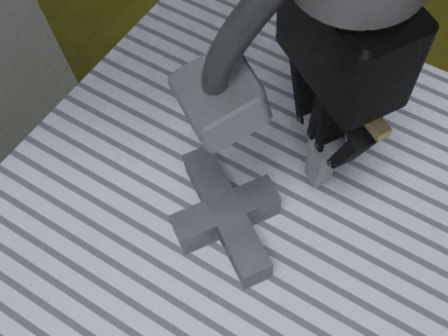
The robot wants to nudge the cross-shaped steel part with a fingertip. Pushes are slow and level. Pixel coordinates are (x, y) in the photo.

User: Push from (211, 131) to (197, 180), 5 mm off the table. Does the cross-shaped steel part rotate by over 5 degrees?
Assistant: Yes.
